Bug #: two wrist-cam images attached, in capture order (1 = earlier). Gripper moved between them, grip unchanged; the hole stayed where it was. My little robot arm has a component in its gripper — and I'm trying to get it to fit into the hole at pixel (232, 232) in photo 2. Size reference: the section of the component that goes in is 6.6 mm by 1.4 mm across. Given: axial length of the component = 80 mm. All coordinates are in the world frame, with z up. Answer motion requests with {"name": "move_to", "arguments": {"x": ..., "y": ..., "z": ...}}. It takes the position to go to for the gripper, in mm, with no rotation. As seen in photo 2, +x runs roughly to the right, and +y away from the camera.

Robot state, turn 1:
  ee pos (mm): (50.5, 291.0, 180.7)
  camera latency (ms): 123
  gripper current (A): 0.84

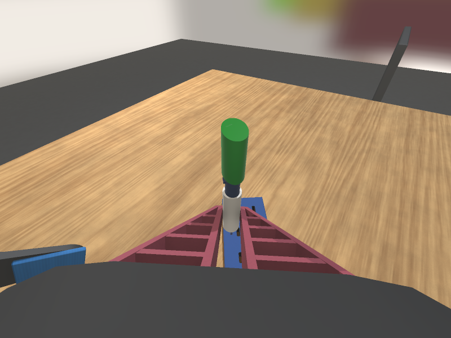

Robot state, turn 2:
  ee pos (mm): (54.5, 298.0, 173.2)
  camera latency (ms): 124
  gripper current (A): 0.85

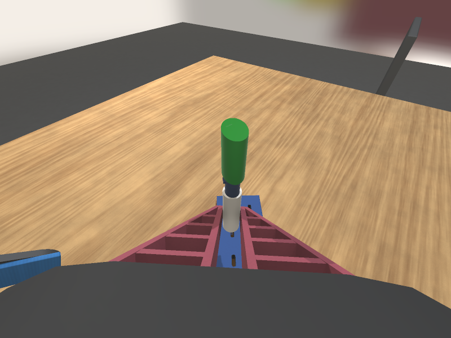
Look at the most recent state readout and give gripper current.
0.85 A
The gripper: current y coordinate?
298.0 mm
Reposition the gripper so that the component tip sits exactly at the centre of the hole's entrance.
{"name": "move_to", "arguments": {"x": 56.2, "y": 307.0, "z": 156.1}}
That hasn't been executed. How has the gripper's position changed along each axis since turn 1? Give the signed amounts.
(4.0, 7.0, -7.5)
